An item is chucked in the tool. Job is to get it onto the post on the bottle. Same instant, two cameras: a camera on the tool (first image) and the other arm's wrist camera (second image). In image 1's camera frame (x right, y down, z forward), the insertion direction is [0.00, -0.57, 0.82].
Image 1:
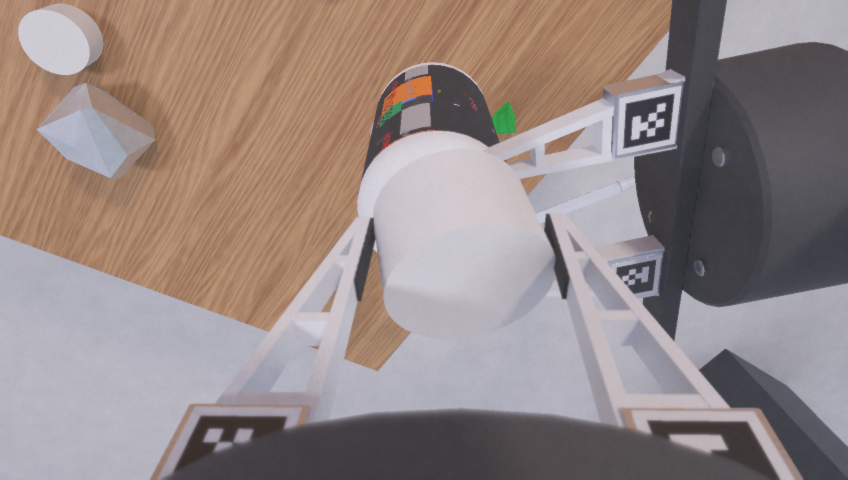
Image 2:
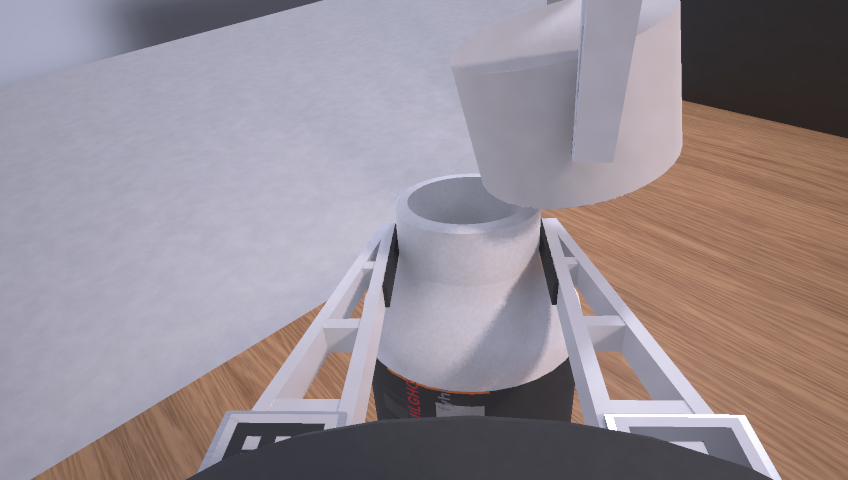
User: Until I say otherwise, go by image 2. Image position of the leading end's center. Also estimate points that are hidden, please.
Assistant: [574, 156]

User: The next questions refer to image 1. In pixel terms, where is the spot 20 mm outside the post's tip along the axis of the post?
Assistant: [442, 308]

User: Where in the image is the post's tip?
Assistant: [439, 259]

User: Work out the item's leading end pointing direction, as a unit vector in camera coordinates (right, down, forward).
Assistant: [-0.15, -0.72, 0.68]

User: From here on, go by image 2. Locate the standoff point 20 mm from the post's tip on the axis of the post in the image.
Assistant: [464, 100]

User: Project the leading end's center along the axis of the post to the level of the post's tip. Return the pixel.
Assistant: [570, 204]

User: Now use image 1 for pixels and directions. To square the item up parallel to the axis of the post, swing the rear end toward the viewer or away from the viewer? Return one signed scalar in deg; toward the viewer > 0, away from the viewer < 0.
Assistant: 13

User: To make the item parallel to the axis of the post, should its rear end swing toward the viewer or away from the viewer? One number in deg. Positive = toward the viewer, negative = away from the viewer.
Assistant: 13

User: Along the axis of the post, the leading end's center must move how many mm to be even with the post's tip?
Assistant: 10 mm

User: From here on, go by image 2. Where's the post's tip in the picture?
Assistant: [466, 198]

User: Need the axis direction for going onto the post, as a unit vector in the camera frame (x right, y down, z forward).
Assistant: [0.07, 0.87, 0.48]

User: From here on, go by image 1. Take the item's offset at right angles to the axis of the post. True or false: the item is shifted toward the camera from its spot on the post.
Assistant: True

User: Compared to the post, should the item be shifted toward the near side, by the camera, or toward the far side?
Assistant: Toward the far side, 21 mm.

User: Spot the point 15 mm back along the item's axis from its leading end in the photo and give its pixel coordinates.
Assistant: [462, 258]

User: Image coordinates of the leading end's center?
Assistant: [448, 211]

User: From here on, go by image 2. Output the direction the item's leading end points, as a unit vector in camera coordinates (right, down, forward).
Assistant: [0.30, 0.78, 0.54]

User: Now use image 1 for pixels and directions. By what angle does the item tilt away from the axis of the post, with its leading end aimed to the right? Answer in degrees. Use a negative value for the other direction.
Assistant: -8

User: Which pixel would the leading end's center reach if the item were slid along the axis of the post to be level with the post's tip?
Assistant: [446, 192]

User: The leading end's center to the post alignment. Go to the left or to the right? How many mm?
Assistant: 3 mm left

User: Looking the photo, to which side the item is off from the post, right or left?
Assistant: Right

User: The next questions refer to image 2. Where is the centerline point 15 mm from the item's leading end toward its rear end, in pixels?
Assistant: [563, 77]

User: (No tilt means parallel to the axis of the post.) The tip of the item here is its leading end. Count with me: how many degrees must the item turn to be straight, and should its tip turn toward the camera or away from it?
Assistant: 8 degrees, toward the camera.

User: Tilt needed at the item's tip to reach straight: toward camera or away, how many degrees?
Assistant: Toward, 8°
